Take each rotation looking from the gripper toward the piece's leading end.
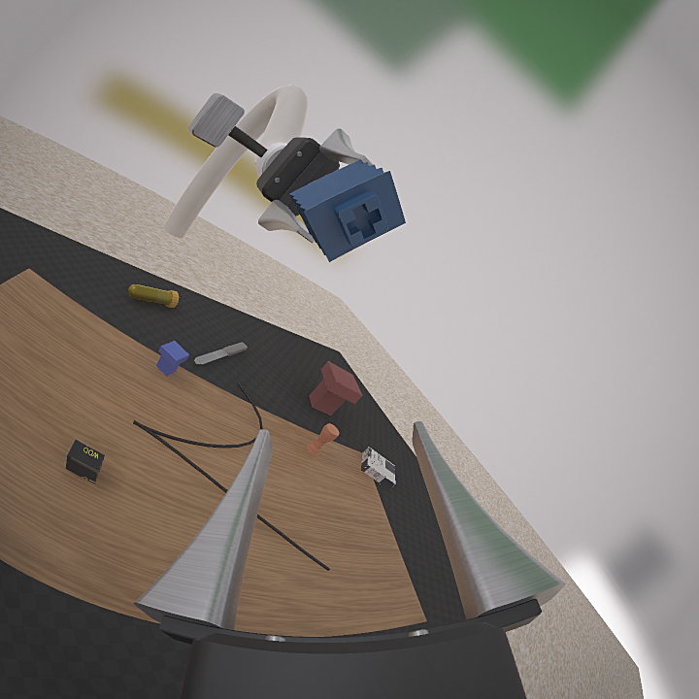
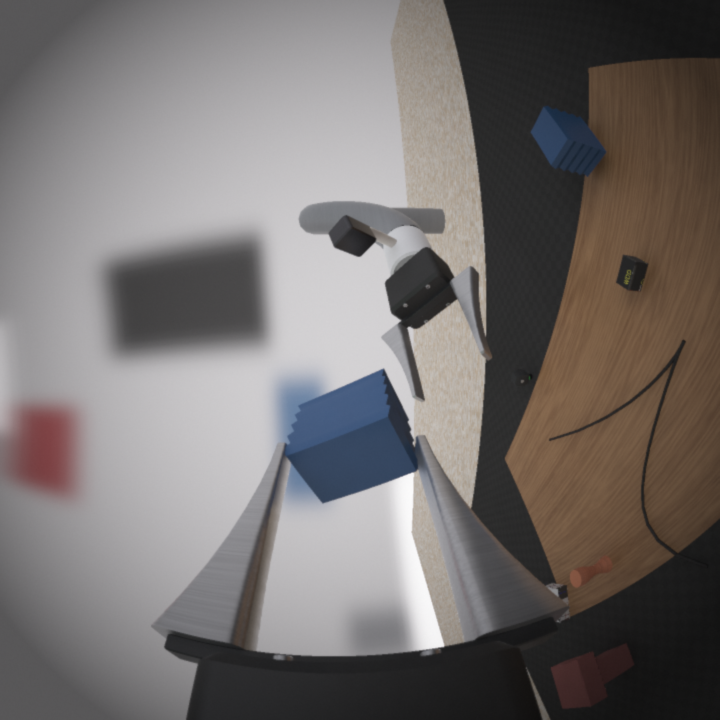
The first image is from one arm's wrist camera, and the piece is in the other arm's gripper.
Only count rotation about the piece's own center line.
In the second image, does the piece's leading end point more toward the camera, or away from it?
Away
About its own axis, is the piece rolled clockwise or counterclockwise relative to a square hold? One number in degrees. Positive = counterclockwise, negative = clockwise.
+23.4
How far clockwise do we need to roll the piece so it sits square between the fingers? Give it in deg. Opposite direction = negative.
+23.4
